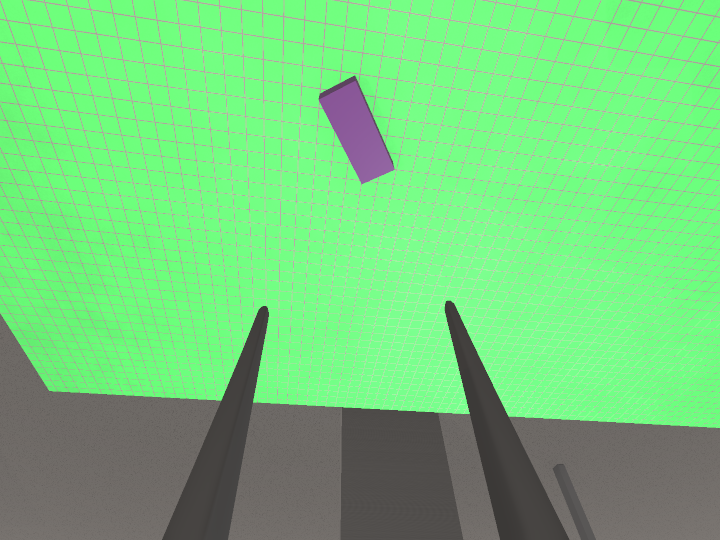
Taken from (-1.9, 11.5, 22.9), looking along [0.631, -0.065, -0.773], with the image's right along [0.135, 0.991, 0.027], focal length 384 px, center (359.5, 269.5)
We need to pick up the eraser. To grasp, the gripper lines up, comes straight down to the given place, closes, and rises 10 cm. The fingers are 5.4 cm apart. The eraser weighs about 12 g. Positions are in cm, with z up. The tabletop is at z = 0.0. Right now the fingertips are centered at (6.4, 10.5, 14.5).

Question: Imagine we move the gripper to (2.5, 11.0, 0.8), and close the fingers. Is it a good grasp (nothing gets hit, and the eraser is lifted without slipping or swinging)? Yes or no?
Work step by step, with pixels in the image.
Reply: Open fingertips: (298, 66) and (403, 63)
Their height above the table: 0.8 cm
Way in: clear.
Between the pads: nothing. They close 0.4 cm to the side of it.
Answer: No

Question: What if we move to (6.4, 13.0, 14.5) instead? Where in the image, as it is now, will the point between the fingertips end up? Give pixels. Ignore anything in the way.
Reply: (436, 298)

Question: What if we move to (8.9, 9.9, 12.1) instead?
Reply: (348, 311)

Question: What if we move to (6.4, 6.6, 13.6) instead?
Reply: (238, 302)

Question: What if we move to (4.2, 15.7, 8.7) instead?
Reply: (481, 142)
